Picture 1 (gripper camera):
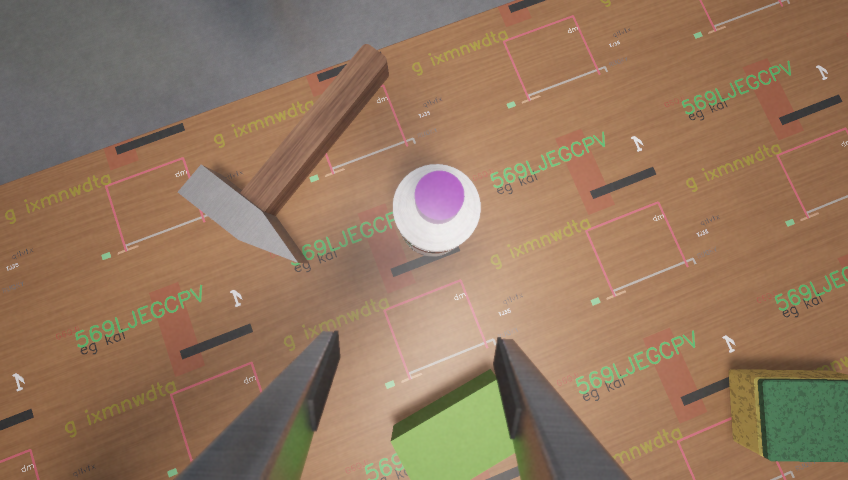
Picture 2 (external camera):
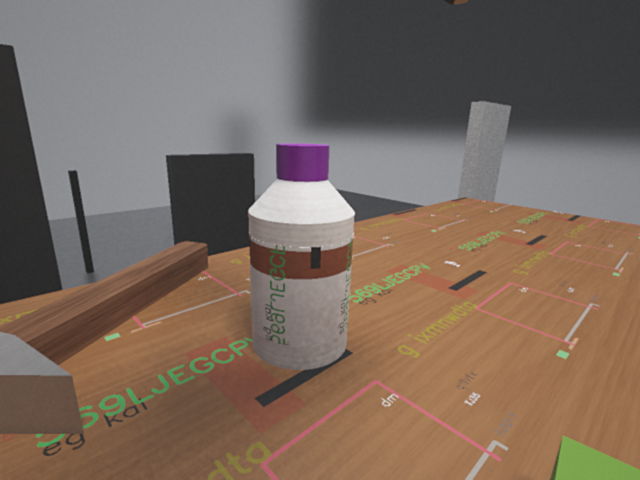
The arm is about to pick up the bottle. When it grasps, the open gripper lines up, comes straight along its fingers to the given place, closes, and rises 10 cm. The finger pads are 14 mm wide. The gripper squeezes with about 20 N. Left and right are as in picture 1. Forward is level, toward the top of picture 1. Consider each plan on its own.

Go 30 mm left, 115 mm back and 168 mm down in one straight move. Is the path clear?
No.

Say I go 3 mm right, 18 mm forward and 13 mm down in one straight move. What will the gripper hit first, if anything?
Nothing

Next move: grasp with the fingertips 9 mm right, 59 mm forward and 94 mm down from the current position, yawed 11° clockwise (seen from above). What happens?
It's held firmly, and lifts cleanly.

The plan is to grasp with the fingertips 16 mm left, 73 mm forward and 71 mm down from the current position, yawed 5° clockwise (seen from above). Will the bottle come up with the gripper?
No.

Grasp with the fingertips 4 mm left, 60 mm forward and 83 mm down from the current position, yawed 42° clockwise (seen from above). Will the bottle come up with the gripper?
No

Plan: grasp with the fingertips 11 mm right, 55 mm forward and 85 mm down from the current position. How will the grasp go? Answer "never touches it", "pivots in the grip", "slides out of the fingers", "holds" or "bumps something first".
slides out of the fingers
